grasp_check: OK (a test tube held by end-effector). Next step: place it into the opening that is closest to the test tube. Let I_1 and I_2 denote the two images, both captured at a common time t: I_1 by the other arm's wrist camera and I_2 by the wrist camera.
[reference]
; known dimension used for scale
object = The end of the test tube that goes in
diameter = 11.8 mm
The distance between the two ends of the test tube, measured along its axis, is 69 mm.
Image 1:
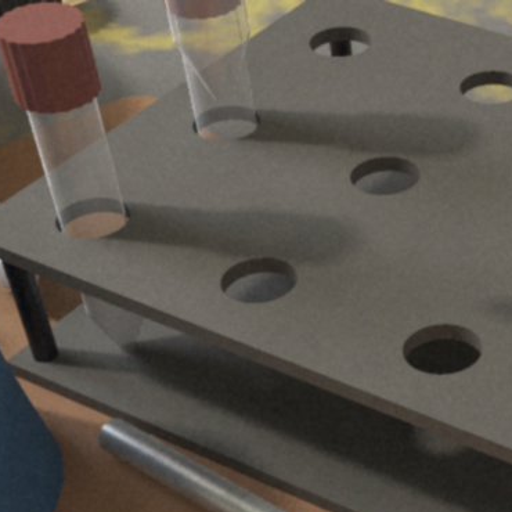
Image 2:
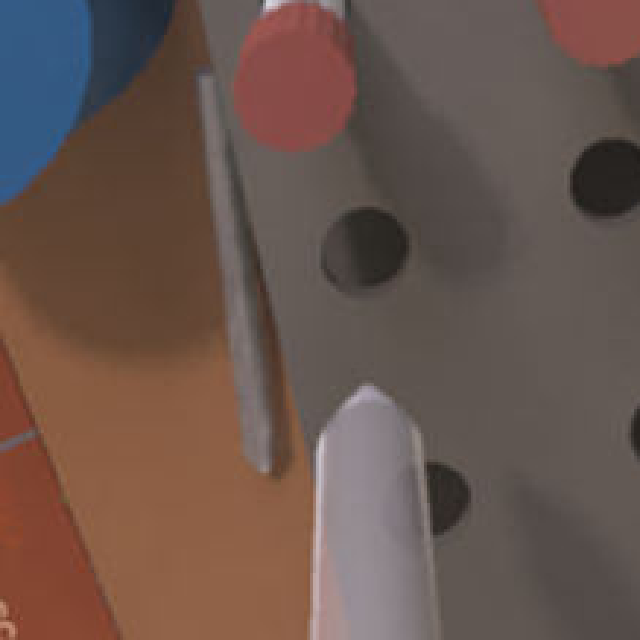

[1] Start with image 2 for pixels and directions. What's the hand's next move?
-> It's lined up and straight, so guide it straight in.

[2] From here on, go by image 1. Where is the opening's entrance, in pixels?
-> [259, 280]

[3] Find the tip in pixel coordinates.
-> [223, 97]

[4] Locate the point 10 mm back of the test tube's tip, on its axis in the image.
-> [212, 38]

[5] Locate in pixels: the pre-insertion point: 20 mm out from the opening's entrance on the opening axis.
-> [240, 182]

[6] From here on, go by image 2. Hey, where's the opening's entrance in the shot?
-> [366, 253]

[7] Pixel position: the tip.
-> [368, 397]

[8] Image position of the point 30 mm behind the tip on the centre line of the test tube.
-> [374, 583]

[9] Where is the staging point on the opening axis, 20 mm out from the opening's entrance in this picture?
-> [368, 325]

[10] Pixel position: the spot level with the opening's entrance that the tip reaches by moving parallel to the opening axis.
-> [364, 253]

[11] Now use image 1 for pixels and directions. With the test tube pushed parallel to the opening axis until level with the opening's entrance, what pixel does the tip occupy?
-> [257, 280]

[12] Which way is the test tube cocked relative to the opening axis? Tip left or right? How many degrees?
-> 0°
